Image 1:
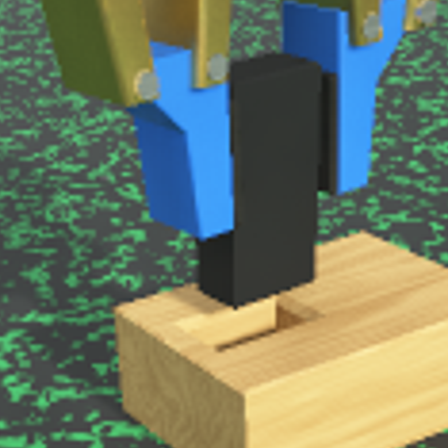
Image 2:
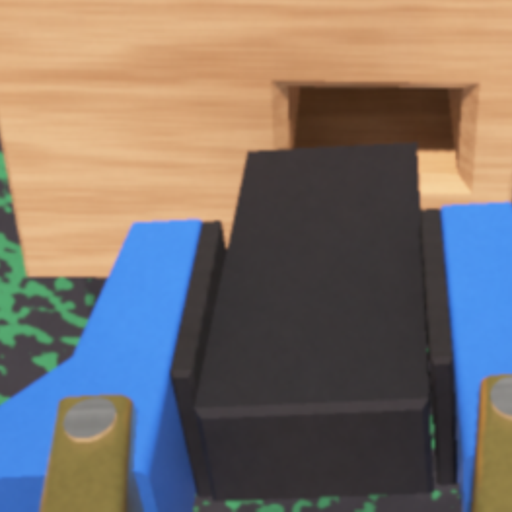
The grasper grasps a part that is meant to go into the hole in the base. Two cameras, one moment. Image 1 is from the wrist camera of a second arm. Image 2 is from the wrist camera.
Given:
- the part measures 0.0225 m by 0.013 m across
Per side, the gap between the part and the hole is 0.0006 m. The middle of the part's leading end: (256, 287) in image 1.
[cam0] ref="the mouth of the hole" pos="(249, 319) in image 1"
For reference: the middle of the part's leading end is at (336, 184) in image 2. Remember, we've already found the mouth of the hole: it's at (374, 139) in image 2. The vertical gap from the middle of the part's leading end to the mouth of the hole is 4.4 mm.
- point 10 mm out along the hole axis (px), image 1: (248, 275)
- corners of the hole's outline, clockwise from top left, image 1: (185, 323), (275, 295), (313, 315), (221, 345)
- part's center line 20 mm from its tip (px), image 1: (256, 196)
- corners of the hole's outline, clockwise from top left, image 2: (286, 93), (464, 95), (458, 182), (289, 180)
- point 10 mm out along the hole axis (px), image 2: (374, 183)
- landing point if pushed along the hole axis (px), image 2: (337, 165)
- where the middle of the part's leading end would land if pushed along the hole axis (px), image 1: (257, 306)
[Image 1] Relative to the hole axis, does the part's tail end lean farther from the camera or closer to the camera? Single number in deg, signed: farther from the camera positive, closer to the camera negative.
-1
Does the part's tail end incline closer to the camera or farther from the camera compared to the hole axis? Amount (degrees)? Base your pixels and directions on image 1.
1° closer
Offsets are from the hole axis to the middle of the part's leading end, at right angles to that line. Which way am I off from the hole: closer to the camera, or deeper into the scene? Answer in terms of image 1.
Deeper into the scene.
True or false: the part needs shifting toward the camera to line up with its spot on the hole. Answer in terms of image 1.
True
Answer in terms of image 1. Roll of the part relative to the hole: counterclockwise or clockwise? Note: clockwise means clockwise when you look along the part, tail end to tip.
counterclockwise
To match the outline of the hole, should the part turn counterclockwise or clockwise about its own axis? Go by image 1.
clockwise
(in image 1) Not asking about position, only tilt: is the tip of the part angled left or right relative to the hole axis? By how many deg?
1° left
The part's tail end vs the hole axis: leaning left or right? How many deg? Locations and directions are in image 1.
1° right
